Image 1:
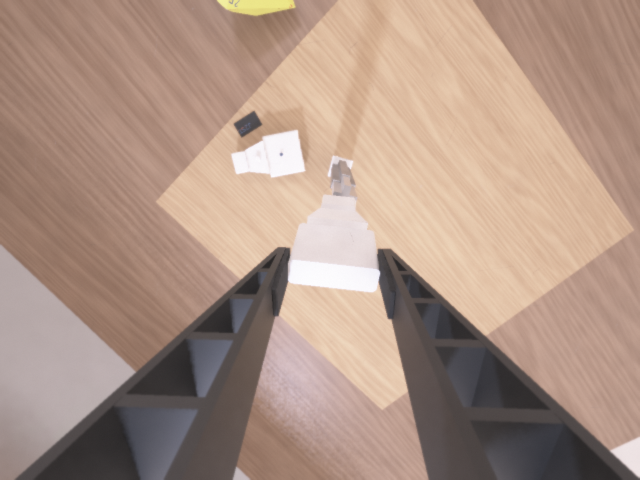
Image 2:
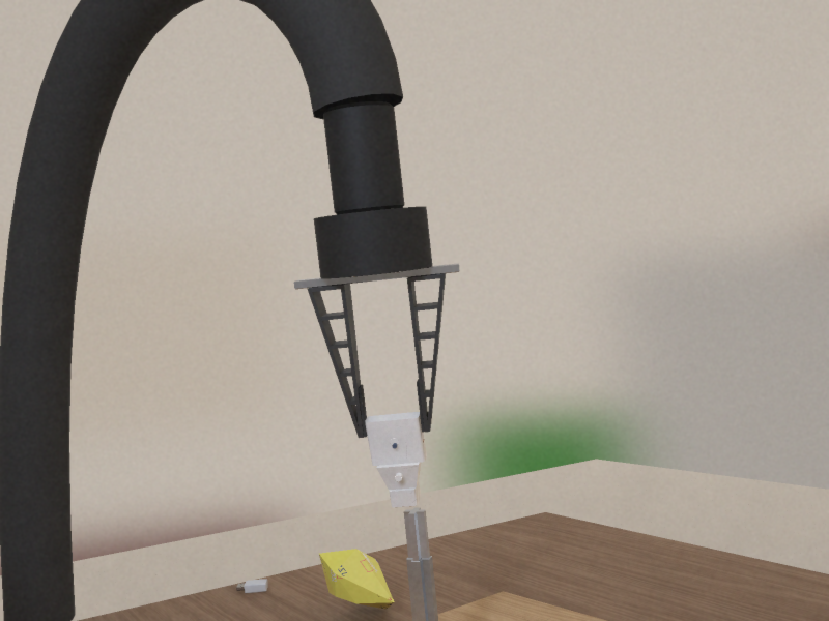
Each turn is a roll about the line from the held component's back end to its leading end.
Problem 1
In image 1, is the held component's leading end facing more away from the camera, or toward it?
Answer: away
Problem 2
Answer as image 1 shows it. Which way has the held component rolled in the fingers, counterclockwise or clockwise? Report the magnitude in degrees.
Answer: clockwise, 5.2°
